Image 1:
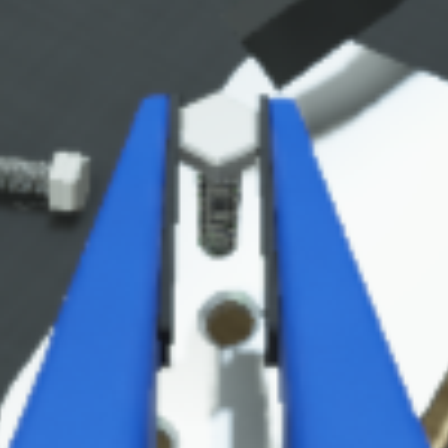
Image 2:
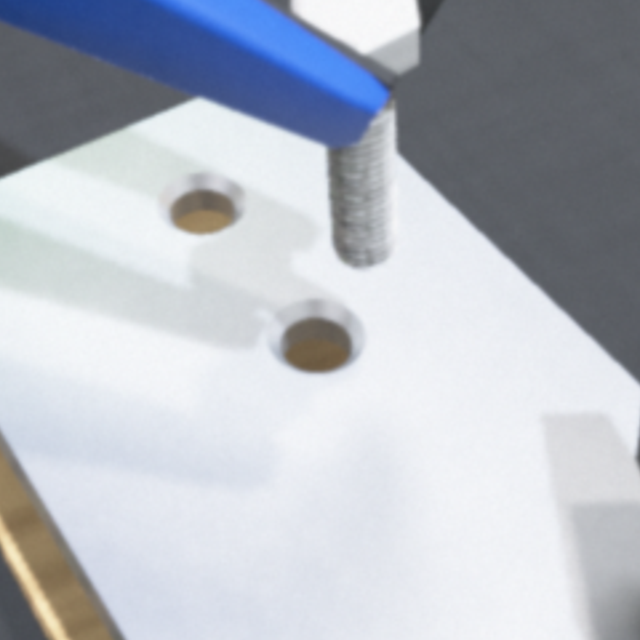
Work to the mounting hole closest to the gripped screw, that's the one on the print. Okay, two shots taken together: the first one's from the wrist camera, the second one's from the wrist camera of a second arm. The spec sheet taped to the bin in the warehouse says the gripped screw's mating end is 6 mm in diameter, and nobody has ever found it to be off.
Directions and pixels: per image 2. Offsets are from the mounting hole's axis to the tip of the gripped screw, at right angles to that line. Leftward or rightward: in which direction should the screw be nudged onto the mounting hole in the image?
Leftward

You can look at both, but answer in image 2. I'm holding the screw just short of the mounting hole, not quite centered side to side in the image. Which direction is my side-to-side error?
Rightward.

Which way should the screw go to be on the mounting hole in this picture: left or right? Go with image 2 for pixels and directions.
left

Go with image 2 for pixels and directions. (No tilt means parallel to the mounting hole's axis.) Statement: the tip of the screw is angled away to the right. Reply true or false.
true

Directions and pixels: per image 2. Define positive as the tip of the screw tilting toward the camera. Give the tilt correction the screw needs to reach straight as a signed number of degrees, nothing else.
6

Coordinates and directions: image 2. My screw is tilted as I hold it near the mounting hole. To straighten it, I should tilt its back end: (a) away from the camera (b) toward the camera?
a

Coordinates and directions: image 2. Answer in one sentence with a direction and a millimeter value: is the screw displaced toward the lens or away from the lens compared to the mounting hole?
It is displaced 2.1 mm toward the lens.

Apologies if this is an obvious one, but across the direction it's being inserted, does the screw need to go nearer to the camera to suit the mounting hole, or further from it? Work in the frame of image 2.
further

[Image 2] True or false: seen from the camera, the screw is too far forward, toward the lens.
True
